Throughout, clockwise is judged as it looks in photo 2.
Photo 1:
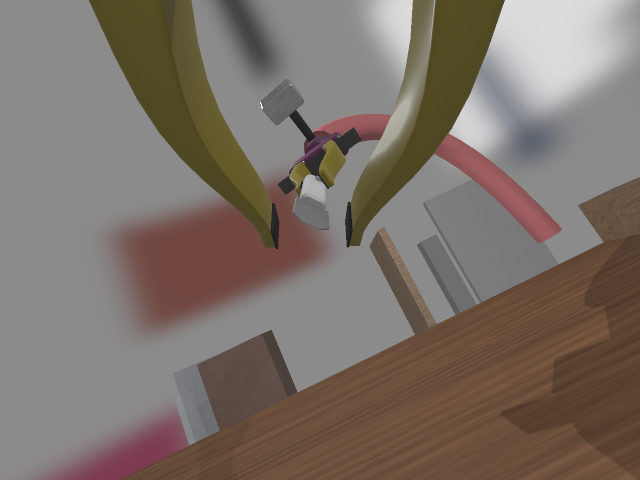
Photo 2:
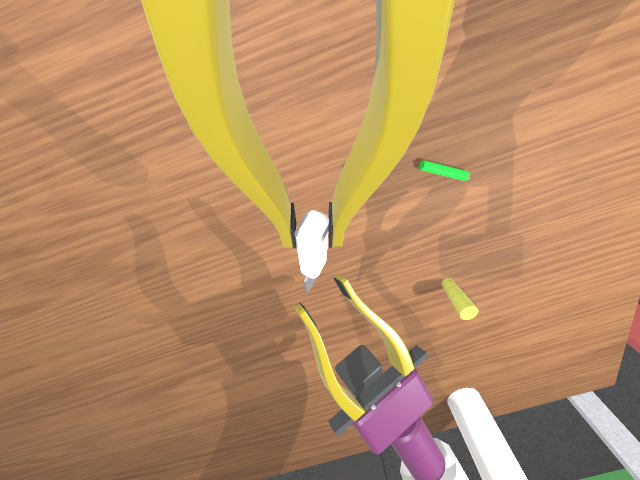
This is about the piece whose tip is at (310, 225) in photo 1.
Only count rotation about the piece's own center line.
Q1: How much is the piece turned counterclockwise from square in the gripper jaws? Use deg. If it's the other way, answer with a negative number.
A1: -27.4
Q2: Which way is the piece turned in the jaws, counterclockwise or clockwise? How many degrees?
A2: clockwise, 27.4°
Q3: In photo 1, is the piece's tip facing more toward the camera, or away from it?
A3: toward
